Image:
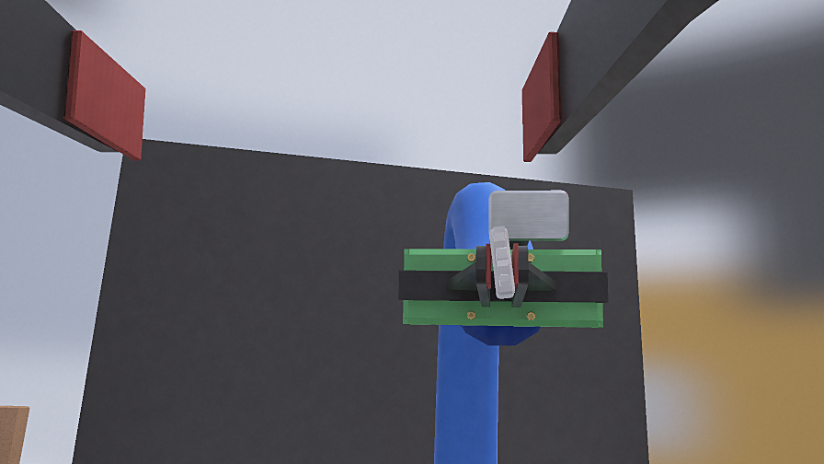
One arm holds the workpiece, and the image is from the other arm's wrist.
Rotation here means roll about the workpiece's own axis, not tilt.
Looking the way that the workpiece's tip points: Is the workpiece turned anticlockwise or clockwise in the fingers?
Clockwise
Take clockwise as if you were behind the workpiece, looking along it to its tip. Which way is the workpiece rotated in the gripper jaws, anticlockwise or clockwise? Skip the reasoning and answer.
Clockwise
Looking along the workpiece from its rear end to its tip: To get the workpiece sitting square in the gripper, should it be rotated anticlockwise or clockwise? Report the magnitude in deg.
Anticlockwise, 7°
